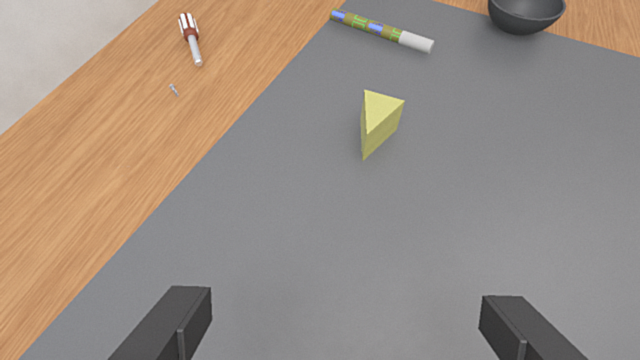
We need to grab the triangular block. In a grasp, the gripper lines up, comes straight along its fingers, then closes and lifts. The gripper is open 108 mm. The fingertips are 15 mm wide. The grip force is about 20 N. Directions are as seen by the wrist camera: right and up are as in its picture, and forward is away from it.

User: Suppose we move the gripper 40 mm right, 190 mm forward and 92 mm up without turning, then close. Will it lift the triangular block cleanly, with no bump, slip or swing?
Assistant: Yes
